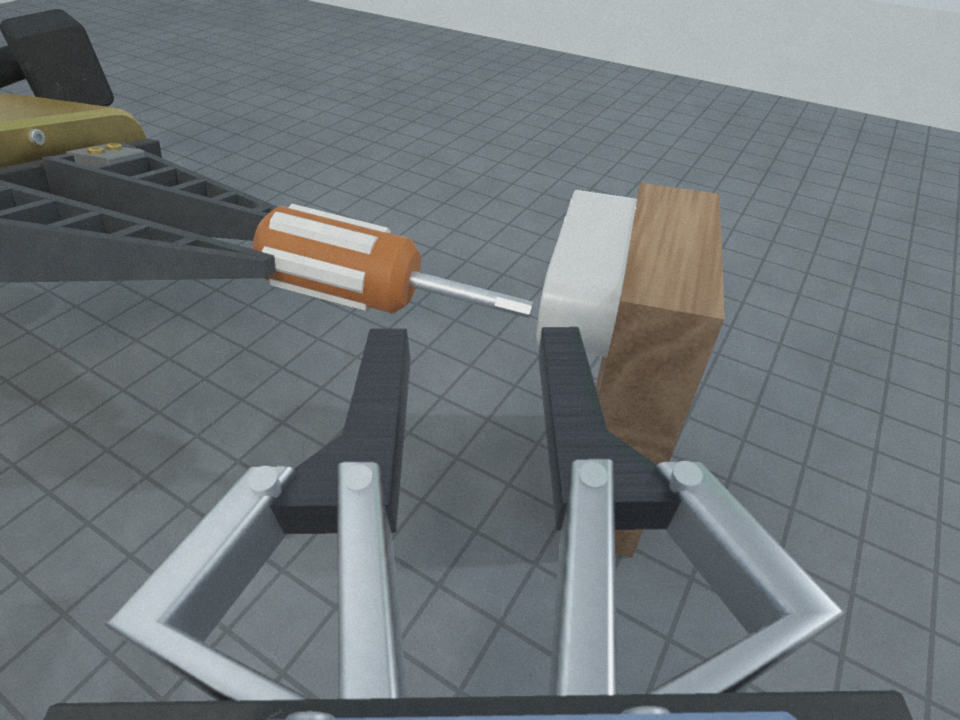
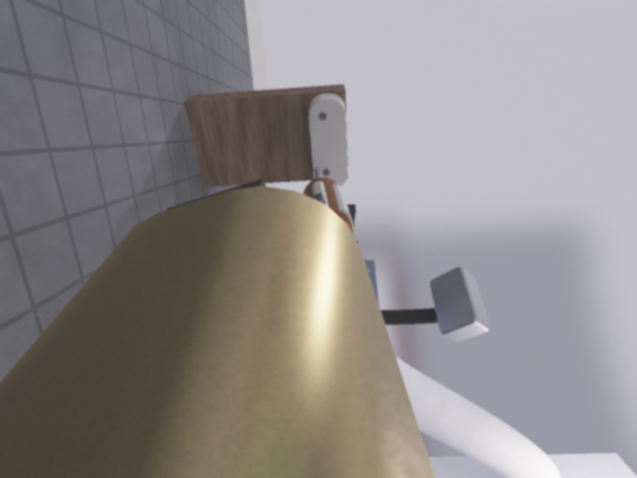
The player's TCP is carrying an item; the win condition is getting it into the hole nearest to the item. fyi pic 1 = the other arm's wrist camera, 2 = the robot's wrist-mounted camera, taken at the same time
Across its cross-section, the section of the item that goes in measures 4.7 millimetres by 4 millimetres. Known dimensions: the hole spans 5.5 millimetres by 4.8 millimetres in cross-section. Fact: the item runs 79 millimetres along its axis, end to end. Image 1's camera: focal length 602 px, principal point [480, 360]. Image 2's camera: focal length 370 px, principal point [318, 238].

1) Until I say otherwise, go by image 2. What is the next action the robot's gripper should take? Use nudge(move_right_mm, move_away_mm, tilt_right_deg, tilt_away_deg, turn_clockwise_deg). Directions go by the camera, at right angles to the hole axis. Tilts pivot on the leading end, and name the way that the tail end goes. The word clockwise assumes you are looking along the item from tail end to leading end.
nudge(5.8, 3.2, -6, 0, 7)
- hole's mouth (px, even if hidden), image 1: [545, 304]
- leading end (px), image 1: [531, 310]
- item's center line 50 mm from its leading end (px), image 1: [361, 265]
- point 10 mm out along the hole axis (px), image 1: [508, 298]
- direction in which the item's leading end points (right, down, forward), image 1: [0.96, 0.26, -0.11]
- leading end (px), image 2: [317, 169]
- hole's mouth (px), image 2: [325, 172]
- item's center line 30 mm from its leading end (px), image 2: [321, 189]
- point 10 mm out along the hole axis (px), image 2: [326, 178]
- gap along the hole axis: 4.0 mm
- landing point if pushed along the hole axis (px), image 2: [317, 167]
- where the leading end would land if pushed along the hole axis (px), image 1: [546, 312]
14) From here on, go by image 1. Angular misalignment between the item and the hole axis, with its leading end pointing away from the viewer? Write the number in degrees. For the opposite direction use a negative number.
4
